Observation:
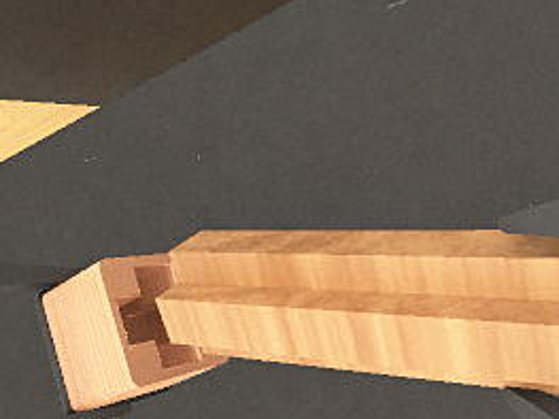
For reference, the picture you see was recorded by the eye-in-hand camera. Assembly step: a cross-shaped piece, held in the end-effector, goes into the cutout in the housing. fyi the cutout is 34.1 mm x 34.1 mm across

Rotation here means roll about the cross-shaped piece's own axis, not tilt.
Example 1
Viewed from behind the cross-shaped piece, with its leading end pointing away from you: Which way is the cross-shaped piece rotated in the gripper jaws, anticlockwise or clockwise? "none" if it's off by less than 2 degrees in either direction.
anticlockwise
